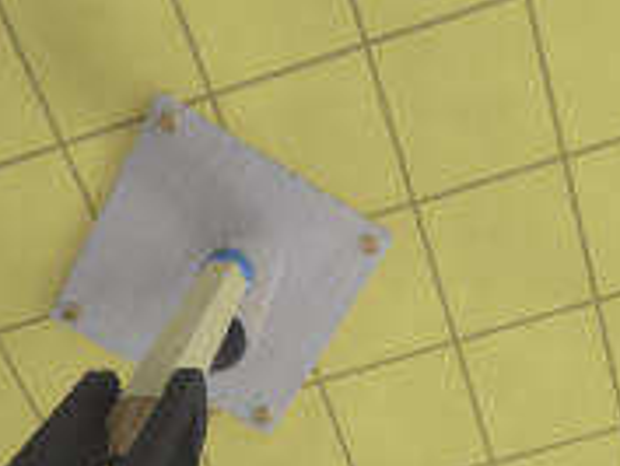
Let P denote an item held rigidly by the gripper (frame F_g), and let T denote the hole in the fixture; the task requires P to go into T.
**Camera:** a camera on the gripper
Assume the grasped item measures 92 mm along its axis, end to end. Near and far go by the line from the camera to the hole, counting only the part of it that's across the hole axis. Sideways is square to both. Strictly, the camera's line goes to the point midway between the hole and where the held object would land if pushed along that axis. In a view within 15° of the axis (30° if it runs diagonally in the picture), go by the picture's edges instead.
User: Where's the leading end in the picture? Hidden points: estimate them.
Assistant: (229, 270)
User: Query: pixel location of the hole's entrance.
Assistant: (210, 339)
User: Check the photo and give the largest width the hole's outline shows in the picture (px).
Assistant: 74 px
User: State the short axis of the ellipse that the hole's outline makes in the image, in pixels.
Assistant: 66 px
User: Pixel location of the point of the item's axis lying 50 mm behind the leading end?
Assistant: (181, 356)
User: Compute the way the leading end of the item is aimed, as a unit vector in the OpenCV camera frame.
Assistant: [-0.02, -0.43, 0.90]
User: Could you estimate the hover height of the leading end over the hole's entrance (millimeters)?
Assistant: 0 mm
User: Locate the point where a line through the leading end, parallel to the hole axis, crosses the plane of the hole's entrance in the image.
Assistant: (229, 270)
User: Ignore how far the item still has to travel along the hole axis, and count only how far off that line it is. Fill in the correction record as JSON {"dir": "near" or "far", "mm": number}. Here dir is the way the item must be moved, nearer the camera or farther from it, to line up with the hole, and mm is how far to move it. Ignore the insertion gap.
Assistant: {"dir": "far", "mm": 16}
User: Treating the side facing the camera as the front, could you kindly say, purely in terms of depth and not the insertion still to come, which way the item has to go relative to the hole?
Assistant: Toward the back
